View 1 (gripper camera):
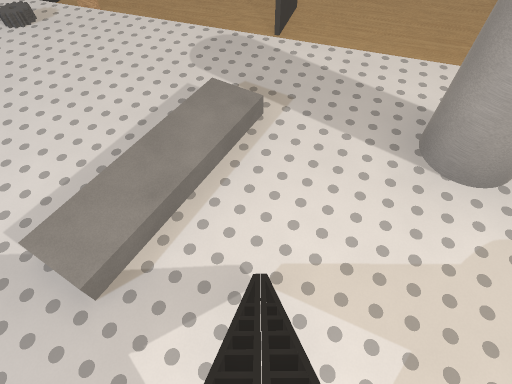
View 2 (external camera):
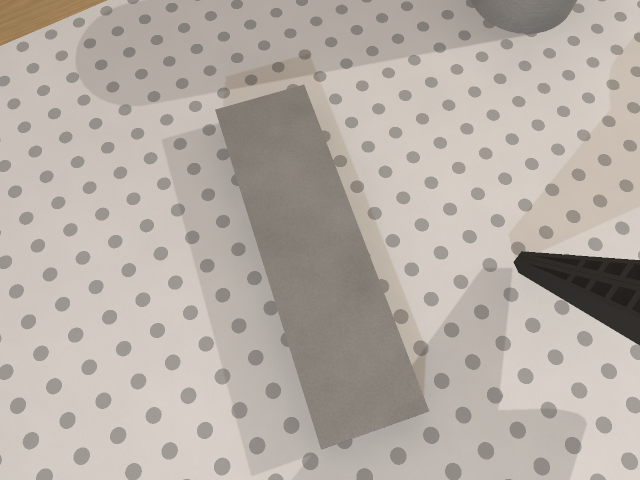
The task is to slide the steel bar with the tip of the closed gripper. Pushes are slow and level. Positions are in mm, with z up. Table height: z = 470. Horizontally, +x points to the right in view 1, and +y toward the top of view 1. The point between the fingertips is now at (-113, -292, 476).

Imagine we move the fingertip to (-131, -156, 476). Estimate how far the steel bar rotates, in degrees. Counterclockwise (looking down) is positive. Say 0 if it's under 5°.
13

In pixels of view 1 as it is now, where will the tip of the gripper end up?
(234, 100)
